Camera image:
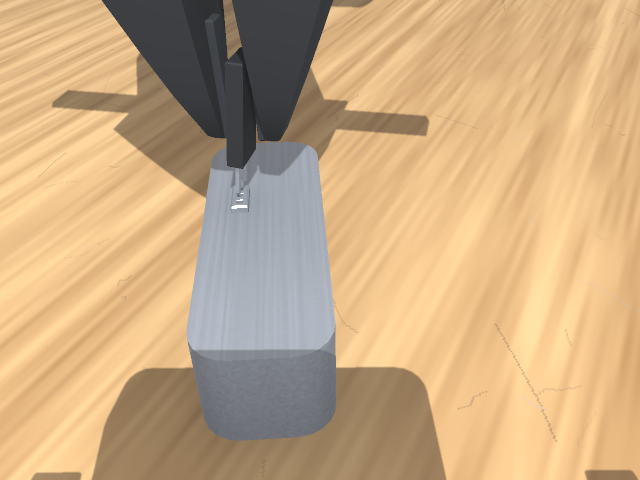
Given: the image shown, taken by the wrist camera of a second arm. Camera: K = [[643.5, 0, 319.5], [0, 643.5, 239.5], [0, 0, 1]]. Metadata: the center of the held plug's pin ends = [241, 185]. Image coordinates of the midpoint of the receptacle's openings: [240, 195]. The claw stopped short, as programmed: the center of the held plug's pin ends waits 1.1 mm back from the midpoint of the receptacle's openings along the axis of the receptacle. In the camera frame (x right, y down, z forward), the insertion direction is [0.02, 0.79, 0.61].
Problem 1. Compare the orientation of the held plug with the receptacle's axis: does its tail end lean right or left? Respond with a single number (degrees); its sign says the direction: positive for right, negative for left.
5
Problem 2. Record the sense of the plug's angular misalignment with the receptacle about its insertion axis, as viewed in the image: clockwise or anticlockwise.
clockwise
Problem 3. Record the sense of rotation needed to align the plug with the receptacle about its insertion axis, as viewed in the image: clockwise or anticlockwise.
anticlockwise
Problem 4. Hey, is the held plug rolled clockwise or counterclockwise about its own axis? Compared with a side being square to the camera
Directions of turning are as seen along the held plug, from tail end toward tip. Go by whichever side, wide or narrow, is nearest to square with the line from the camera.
clockwise
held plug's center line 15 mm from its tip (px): [241, 124]
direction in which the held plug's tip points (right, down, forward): [-0.07, 0.79, 0.60]
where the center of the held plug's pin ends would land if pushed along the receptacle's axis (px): [242, 190]
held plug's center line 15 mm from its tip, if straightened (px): [234, 124]
